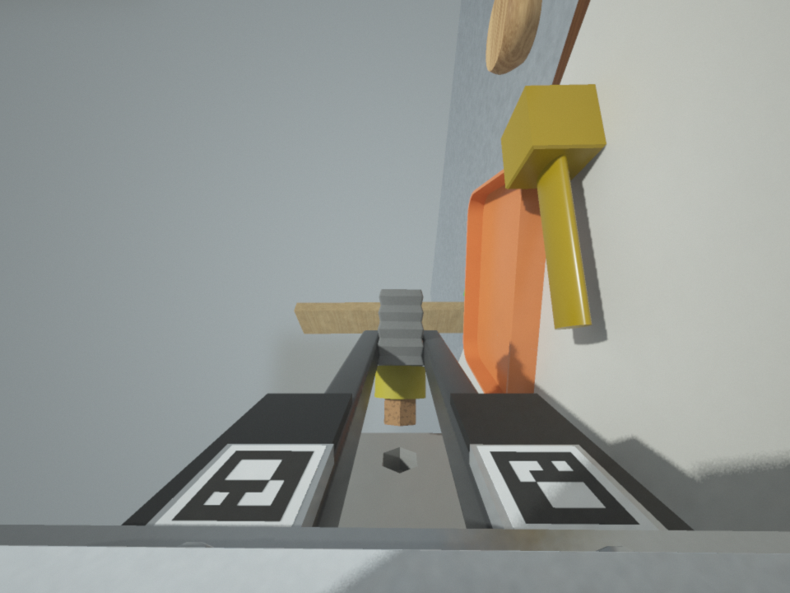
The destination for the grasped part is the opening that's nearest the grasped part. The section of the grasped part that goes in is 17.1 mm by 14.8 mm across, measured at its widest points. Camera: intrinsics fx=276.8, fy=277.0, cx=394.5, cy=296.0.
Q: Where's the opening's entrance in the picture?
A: [399, 459]
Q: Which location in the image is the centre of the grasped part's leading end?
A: [399, 423]
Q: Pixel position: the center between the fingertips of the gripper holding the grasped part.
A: [400, 341]
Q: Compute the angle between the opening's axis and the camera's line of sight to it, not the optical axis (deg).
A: 55°
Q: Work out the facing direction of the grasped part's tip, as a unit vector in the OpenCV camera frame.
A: [-0.01, 0.96, -0.28]
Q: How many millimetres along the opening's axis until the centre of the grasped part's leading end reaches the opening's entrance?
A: 14.2 mm
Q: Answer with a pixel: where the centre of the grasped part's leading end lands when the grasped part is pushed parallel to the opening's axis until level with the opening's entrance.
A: [400, 451]
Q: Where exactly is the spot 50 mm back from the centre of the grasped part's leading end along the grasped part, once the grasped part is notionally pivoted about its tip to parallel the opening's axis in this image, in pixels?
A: [399, 319]
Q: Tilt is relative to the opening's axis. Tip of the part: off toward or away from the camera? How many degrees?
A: Toward, 21°
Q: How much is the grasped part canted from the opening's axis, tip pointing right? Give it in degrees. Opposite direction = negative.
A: -1
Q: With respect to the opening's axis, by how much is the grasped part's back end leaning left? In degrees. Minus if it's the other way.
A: -1
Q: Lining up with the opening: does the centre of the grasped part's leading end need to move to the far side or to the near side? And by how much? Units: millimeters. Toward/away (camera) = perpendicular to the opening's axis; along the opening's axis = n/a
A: Near side, 5.5 mm
